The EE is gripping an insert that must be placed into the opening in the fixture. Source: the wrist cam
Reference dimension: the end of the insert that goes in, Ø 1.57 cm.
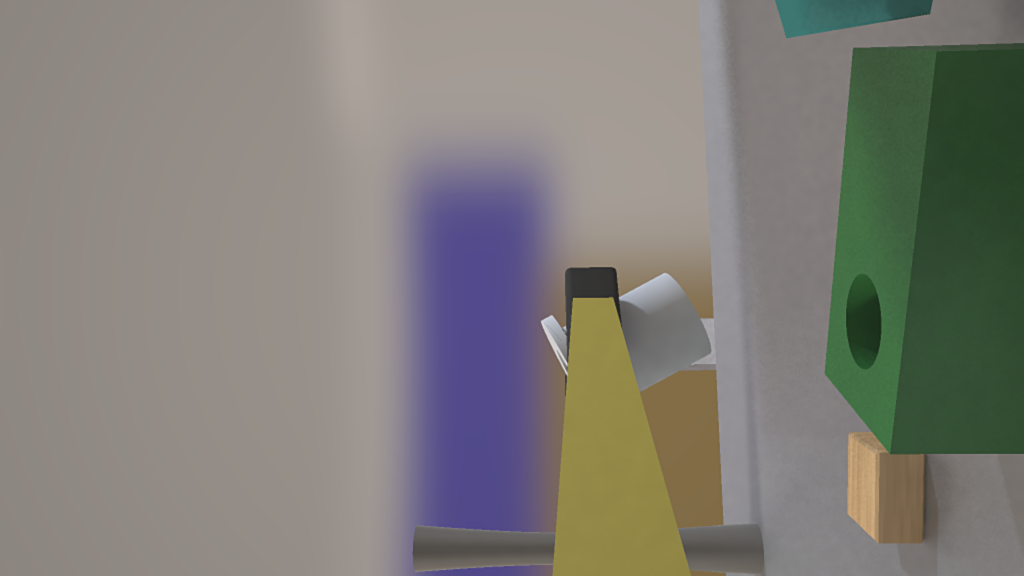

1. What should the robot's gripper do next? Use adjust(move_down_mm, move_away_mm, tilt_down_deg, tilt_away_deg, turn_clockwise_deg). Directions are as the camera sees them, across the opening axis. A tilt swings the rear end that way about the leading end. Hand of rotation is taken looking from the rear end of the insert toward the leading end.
adjust(1.7, -1.5, -27, 4, 0)
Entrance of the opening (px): (862, 321)
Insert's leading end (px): (686, 313)
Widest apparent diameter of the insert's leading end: 93 px
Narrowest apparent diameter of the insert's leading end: 19 px
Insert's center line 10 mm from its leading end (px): (634, 341)
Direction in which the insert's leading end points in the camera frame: [0.88, -0.47, 0.04]
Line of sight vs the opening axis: 70.0 degrees
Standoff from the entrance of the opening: 28.8 mm
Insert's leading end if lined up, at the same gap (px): (688, 323)
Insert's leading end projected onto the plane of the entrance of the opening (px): (859, 311)
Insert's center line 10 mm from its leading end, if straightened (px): (627, 314)
